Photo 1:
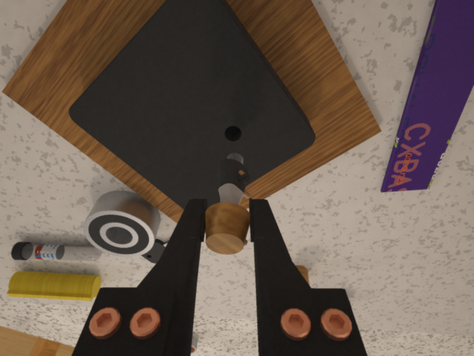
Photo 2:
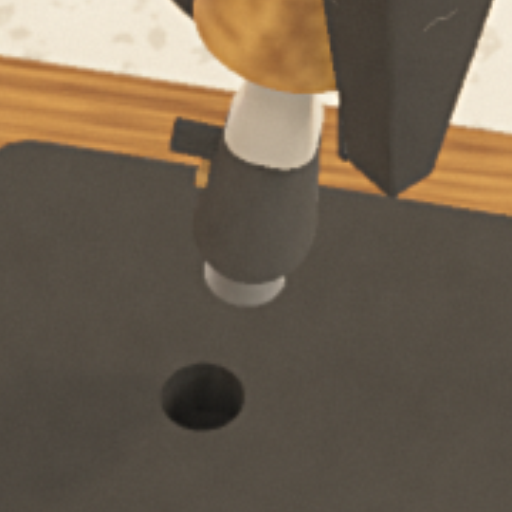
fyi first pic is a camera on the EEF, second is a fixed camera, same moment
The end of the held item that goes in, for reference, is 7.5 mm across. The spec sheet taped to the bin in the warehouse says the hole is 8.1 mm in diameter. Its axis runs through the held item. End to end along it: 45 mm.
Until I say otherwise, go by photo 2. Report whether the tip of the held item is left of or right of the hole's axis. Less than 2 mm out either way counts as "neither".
Right
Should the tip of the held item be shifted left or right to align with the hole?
Left
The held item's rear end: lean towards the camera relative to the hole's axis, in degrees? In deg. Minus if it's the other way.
-0.7
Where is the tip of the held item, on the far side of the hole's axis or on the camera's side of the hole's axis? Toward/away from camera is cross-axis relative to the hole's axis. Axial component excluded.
Far side
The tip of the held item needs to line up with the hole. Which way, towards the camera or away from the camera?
Towards
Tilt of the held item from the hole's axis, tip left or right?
Left
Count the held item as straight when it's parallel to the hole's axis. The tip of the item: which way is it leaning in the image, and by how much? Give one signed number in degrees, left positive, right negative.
8.4°
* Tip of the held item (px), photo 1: [235, 159]
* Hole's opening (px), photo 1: [233, 133]
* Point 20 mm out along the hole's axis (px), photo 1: [232, 156]
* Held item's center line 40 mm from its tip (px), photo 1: [226, 233]
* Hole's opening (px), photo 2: [202, 396]
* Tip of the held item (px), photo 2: [243, 276]
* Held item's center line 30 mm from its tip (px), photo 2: [289, 46]
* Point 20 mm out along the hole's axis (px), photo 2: [195, 263]
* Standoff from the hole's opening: 12.4 mm
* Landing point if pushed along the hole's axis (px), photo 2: [245, 357]
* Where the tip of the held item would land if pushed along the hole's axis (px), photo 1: [235, 145]
